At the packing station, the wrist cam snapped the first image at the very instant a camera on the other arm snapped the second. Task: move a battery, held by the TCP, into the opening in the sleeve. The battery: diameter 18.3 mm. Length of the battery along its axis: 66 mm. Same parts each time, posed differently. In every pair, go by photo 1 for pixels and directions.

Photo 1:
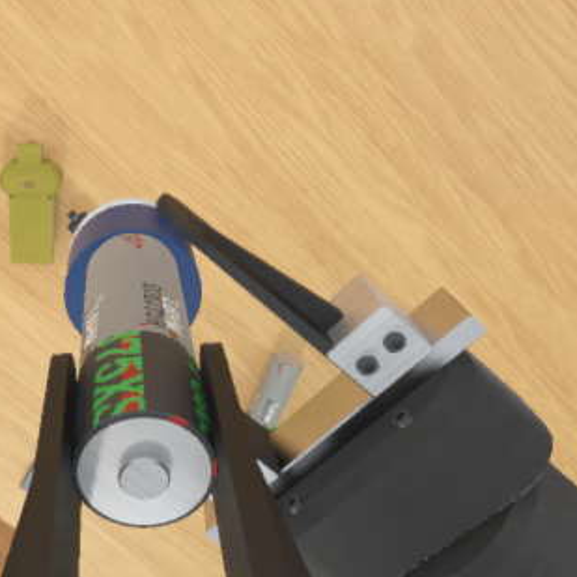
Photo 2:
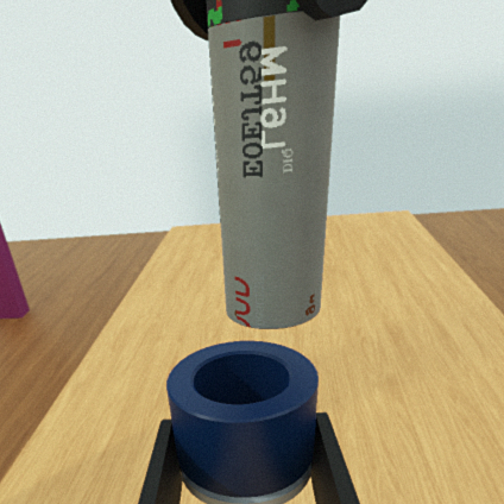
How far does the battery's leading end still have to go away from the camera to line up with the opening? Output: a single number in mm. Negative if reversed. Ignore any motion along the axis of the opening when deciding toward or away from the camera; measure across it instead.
9.2
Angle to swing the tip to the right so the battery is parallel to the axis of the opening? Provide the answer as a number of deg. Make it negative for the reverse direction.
0
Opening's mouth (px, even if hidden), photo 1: (132, 296)

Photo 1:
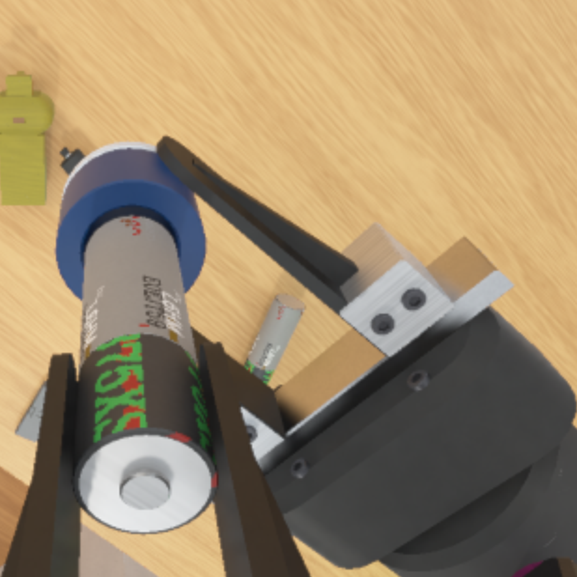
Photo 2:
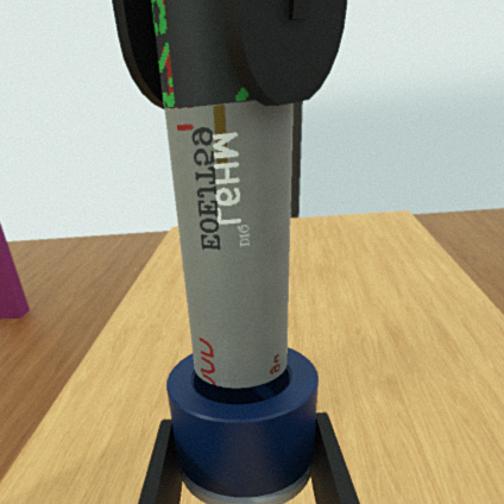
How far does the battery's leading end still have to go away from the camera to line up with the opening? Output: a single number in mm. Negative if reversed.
0.0
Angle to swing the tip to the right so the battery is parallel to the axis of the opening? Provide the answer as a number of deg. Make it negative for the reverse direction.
0
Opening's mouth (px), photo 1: (130, 252)
